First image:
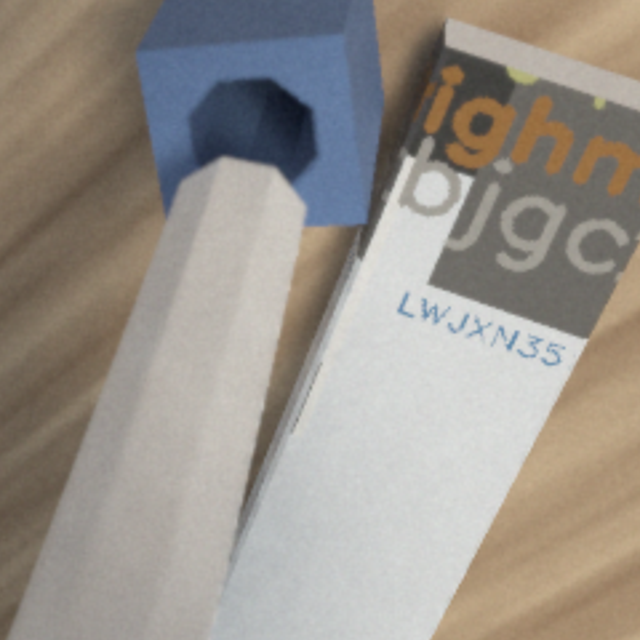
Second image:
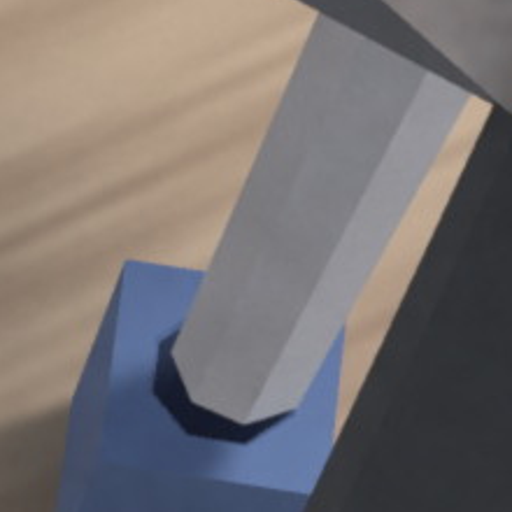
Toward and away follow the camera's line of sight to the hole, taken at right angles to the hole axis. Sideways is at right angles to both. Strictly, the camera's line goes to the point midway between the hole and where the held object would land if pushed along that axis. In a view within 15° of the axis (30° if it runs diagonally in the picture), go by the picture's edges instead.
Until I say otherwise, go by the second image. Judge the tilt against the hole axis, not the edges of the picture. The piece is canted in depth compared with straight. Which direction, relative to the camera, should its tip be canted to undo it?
Toward the camera

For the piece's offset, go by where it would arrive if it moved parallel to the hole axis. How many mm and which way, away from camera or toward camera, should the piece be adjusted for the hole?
2.4 mm away from the camera.

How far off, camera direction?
2.4 mm too close to the camera.
